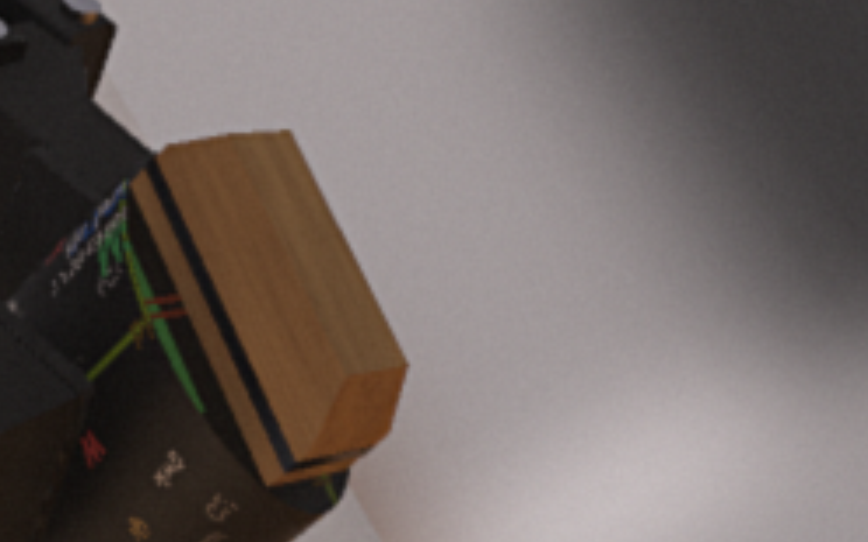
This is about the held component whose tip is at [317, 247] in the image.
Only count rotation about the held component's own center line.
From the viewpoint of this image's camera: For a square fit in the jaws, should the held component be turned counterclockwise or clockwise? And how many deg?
Counterclockwise, 12.2 deg
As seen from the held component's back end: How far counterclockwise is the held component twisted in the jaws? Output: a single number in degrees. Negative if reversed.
12.2
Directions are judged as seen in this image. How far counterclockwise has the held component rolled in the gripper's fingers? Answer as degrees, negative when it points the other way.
-12.2
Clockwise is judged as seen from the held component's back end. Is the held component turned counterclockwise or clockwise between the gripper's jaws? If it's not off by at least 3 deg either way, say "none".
Counterclockwise
